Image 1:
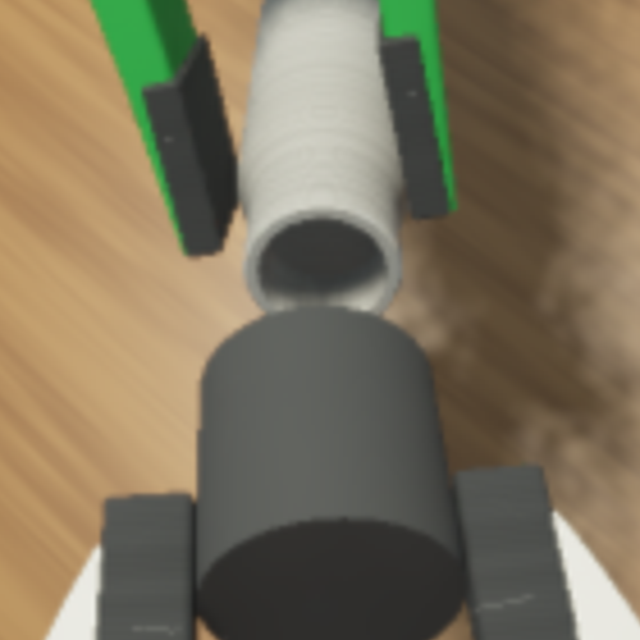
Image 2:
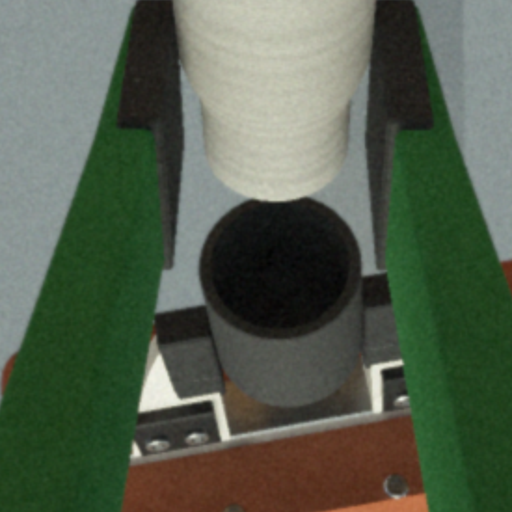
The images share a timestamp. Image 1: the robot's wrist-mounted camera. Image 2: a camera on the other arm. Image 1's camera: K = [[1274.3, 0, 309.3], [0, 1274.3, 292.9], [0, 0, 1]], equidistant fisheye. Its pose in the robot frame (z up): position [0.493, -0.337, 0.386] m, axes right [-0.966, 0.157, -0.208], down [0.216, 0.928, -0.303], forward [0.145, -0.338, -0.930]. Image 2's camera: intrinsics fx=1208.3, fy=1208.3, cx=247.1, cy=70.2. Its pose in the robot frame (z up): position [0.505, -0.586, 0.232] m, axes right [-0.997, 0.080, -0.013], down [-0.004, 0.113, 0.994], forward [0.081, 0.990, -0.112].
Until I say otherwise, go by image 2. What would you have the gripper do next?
Tilt the gripped object's tail end 3° left and 6° toward the camera, pivoting on its leading end. Move the gripped object 3.1 mm away from the camera. Then slide it straight on.
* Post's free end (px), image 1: (322, 273)
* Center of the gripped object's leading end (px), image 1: (316, 390)
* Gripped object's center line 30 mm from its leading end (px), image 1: (331, 597)
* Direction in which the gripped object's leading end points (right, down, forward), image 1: [-0.05, -0.66, 0.75]
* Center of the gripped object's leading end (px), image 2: (279, 263)
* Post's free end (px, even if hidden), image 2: (276, 144)
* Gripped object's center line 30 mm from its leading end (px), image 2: (288, 334)
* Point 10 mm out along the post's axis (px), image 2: (276, 182)
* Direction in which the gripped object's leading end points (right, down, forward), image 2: [-0.08, -0.58, -0.81]
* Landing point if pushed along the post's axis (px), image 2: (278, 159)
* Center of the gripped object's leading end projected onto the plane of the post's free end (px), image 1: (320, 254)
